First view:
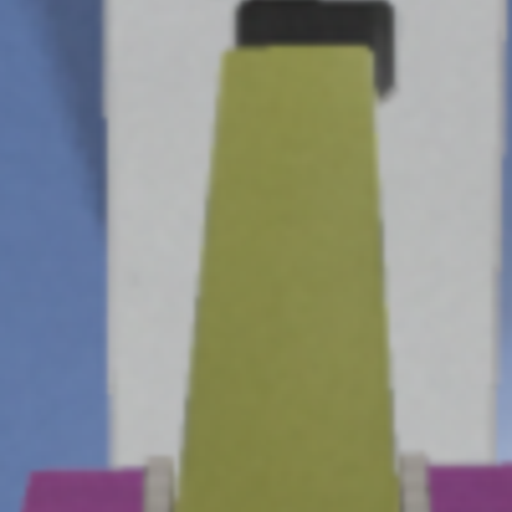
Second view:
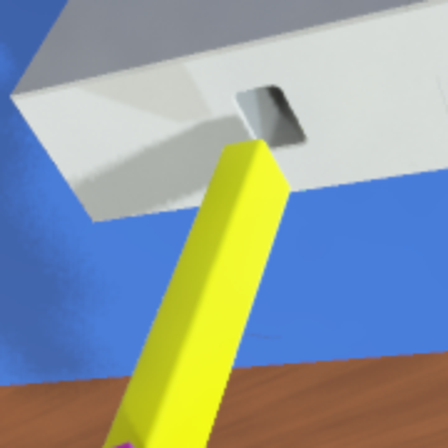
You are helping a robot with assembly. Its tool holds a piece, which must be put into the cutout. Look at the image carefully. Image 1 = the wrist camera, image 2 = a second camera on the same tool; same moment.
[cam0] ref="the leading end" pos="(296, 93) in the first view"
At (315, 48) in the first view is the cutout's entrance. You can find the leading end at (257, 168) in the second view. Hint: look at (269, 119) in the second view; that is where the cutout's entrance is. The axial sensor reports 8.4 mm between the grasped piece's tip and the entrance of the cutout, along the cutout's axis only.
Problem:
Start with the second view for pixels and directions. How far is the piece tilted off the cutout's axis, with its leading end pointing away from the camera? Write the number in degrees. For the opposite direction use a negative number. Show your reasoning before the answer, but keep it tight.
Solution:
If it were straight, the piece would be seen about 45° from end-on
It's seen about 46° from end-on
Its back end leans 46 - 45 = 1° farther from the camera, so its leading end points closer to the camera
So: -1
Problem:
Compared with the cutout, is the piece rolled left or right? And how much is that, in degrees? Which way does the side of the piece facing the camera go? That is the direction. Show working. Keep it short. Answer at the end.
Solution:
Across its leading end, its midline runs from (237, 171) to (277, 164)
Matched to the cutout, that would run from (236, 171) to (277, 165)
So it's rolled about 1° left
So: left, 1°
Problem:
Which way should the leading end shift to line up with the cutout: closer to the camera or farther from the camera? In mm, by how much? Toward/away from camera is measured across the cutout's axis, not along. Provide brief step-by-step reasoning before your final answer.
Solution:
The second view: leading end at (257, 168), cutout at (269, 119)
The first view: leading end at (296, 93), cutout at (315, 48)
Let g be the gap along the axis, d the offset away from the second view's camera, and s the offset to the right in the second view
s ≈ 0.6 mm
In the second view it looks 6.5 mm out along the axis: 0.68 g + 0.73 d = 6.5
In the first view it looks 2.7 mm out along the axis: 0.34 g - 0.61 d + 0.72 s = 2.7
Solving: g = 8.5 mm, d = 1.0 mm
So: closer, 1.0 mm
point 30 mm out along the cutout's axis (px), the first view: (319, 240)
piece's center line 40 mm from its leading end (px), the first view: (290, 389)
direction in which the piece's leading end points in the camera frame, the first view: [0.00, -0.20, 0.98]
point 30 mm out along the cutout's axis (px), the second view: (209, 285)
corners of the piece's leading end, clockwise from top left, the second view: (221, 145), (262, 138), (292, 190), (252, 197)
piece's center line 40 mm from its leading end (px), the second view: (163, 423)
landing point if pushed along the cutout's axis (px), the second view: (272, 126)
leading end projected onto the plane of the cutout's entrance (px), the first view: (296, 46)
